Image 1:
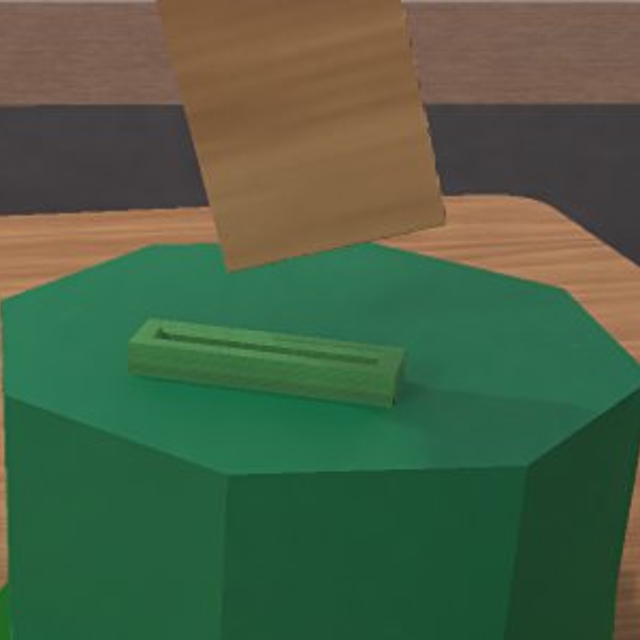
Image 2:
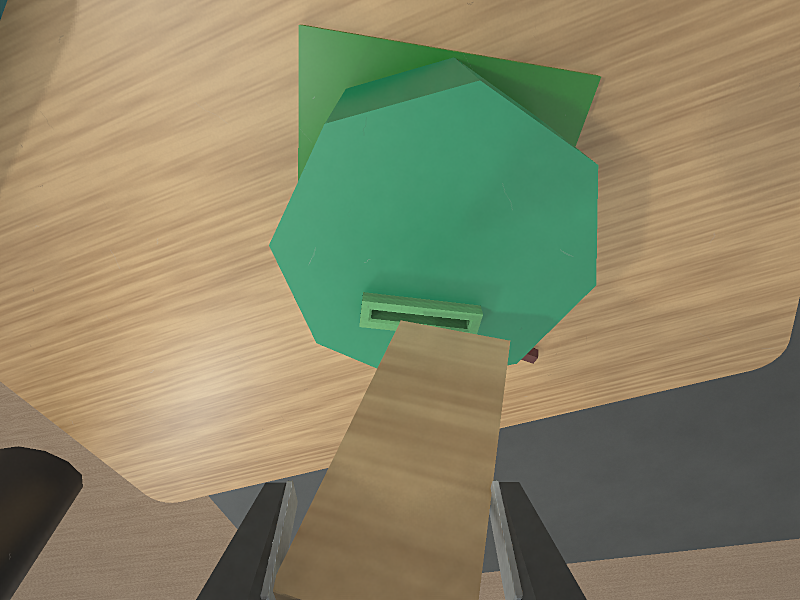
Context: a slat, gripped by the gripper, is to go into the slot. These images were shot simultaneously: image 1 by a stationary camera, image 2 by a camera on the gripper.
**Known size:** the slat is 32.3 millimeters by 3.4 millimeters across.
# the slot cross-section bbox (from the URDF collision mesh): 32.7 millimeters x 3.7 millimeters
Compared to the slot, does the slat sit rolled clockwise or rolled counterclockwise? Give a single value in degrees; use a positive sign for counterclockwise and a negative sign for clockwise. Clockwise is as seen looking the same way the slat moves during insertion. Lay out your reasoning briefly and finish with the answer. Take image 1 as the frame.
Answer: Across its leading end, its midline runs from (229,269) to (447,221)
Matched to the slot, that would run from (231,265) to (446,226)
So it's rolled about 7° counterclockwise
Answer: 7

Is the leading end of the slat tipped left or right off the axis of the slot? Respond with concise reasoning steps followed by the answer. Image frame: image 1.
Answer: Leading end at (336,246)
30 mm back along its center line: (288,41)
If it were straight, that would be at (351,35)
The difference has a component of 62.7 px left
At about 7.3 px/mm, that's 62.7 / 7.3 = 8.6 mm
Its tail end leans asin(8.6 / 30) = 17° that way, so its leading end points right
Answer: Right

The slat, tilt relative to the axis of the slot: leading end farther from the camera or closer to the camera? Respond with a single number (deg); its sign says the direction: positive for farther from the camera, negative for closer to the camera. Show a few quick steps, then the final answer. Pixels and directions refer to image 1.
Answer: If it were straight, the slat would be seen about 72° from end-on
It's seen about 74° from end-on
Its tail end leans 74 - 72 = 2° farther from the camera, so its leading end points closer to the camera
Answer: -2

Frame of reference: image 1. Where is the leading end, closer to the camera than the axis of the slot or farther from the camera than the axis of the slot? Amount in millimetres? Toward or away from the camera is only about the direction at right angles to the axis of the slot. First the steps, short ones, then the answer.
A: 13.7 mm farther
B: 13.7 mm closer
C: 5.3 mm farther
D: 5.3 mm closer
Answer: Image 1: leading end at (336,246), slot at (267,345)
Image 2: leading end at (453,334), slot at (420,320)
Let g be the gap along the axis, d the offset away from image 1's camera, and s the offset to the right in image 1
s ≈ 9.1 mm
In image 1 it looks 14.8 mm out along the axis: 0.93 g + 0.36 d - 0.01 s = 14.8
In image 2 it looks 4.7 mm out along the axis: 0.61 g - 0.79 d + 0.04 s = 4.7
Solving: g = 14.0 mm, d = 5.3 mm
Answer: C
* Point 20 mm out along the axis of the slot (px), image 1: (274,213)
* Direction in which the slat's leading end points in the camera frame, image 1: [0.27, 0.88, 0.38]
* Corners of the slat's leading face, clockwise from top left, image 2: (401,320), (510,340), (508,349), (400,329)
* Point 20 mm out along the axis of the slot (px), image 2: (423,362)
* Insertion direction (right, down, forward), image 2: [-0.01, -0.58, 0.81]
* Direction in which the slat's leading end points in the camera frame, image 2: [0.28, -0.55, 0.79]
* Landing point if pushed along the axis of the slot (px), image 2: (448,306)
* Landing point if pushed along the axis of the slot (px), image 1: (329,336)
